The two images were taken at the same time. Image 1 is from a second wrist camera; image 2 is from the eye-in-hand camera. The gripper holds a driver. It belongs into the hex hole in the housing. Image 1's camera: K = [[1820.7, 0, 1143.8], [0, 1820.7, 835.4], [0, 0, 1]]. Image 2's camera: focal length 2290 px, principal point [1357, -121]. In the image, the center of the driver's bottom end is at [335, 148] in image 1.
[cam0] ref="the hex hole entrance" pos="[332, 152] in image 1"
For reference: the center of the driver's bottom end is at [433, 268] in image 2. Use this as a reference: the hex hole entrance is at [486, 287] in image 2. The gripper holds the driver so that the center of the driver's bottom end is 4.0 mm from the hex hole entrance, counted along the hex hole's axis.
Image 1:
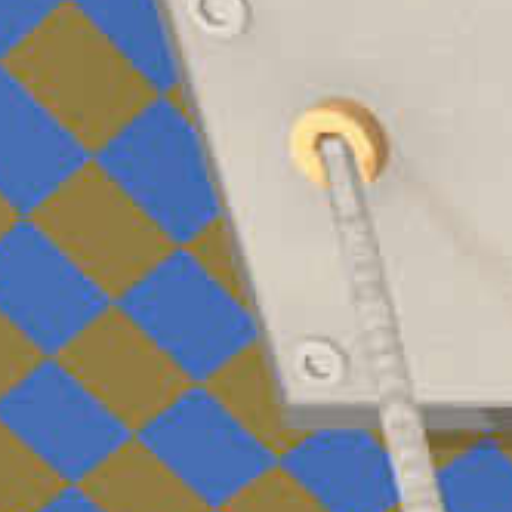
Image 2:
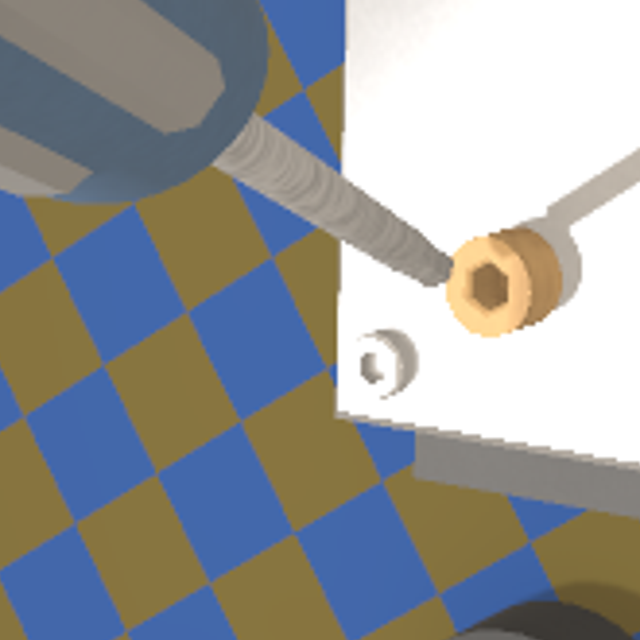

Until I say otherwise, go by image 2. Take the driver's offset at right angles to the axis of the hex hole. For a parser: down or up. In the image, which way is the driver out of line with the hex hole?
up

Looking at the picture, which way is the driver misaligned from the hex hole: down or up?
Up

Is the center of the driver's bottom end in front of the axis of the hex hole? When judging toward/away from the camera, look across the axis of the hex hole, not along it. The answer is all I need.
No

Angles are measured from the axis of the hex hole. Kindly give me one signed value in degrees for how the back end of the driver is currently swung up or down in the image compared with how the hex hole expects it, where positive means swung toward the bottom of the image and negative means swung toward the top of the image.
-8.9°

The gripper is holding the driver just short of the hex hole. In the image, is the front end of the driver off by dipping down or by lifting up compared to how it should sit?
down

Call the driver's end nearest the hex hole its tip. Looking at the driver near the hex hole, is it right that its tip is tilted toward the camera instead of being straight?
No

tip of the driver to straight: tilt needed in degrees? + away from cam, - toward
-33.6°

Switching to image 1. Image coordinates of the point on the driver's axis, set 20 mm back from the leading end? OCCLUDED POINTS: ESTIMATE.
[375, 312]

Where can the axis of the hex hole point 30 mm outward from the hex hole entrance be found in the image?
[196, 268]

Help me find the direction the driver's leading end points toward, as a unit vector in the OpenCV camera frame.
[-0.34, -0.86, 0.38]

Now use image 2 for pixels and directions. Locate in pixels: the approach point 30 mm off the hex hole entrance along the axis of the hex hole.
[170, 396]

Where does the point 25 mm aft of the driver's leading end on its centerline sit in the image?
[364, 223]

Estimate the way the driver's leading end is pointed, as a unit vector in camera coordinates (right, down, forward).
[-0.21, 0.27, 0.94]

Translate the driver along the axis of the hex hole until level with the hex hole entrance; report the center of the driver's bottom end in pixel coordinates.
[469, 256]

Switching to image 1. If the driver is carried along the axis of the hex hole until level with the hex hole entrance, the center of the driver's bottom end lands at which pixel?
[351, 135]

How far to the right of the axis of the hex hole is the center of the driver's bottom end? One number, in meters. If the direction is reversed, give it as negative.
0.0021

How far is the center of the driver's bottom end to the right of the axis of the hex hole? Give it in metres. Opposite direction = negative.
0.0021
